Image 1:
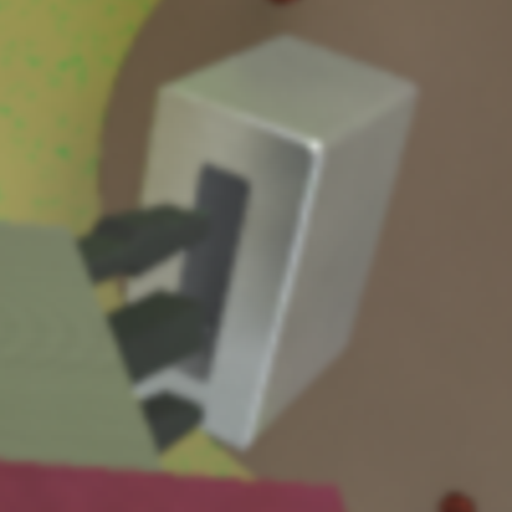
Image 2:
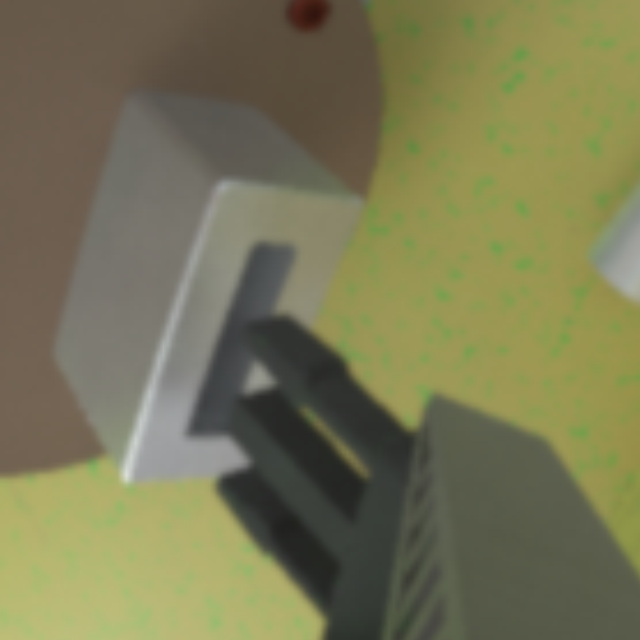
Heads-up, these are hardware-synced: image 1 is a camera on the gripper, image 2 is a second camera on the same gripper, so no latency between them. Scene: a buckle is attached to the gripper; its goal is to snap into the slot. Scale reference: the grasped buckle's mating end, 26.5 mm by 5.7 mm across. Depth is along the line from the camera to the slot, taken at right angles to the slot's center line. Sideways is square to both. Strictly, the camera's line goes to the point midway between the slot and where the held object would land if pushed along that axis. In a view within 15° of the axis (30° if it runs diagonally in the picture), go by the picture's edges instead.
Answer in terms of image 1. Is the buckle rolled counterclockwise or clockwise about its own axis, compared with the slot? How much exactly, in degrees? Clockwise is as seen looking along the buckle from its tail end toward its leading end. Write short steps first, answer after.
Across its leading end, its midline runs from (182, 417) to (185, 207)
Matched to the slot, that would run from (165, 408) to (205, 215)
So it's rolled about 12° counterclockwise
So: counterclockwise, 12°
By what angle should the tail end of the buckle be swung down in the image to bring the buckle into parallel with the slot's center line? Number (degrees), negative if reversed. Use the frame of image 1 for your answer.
7
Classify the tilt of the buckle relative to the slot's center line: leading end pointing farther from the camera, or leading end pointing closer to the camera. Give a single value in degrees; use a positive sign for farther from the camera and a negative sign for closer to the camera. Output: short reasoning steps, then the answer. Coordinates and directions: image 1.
If it were straight, the buckle would be seen about 40° from end-on
It's seen about 44° from end-on
Its tail end leans 44 - 40 = 4° farther from the camera, so its leading end points closer to the camera
So: -4
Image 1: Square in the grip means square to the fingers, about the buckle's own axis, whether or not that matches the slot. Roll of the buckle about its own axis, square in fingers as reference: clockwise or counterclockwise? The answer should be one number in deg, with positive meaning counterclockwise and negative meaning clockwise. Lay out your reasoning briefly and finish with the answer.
Across its leading end, its midline runs from (182, 417) to (185, 207)
Square in the fingers, that would run from (165, 408) to (205, 215)
So it's rolled about 12° counterclockwise
So: 12
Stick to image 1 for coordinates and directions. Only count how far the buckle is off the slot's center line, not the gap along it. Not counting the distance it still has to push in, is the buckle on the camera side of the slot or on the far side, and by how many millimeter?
On the camera side, 3.0 mm.
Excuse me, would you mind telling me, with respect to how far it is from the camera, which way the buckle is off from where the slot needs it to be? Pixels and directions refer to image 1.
Too near the camera
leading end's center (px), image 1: (184, 316)
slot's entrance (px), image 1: (205, 277)
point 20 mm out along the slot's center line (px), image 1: (104, 351)
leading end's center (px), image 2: (248, 406)
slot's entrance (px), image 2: (238, 345)
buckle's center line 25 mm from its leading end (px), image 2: (388, 557)
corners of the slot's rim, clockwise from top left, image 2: (253, 240), (300, 245), (227, 437), (182, 439)
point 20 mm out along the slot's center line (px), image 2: (318, 447)
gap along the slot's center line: 10.6 mm
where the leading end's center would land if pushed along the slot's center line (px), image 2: (210, 354)
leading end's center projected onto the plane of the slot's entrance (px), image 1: (233, 279)
